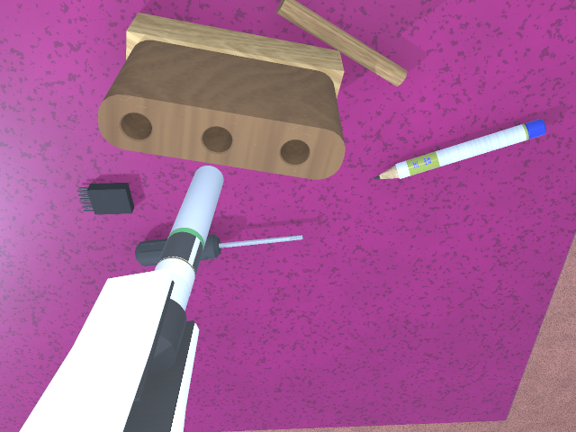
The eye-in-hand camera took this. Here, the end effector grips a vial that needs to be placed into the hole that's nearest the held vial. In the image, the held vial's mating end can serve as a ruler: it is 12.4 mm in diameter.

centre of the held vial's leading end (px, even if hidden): (209, 177)
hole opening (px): (217, 140)
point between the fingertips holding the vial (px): (154, 306)
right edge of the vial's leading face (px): (222, 180)
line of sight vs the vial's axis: 28°
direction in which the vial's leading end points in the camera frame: [0.03, -0.50, 0.87]
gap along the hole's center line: 31 mm
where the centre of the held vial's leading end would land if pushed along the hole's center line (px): (216, 140)
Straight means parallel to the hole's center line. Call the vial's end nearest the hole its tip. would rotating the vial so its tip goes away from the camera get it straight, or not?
no
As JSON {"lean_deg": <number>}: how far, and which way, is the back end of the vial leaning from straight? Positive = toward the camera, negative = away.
{"lean_deg": 8}
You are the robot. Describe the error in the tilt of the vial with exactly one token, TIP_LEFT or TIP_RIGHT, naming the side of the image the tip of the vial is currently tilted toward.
TIP_RIGHT
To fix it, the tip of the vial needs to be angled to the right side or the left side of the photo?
It needs to be angled to the left side.
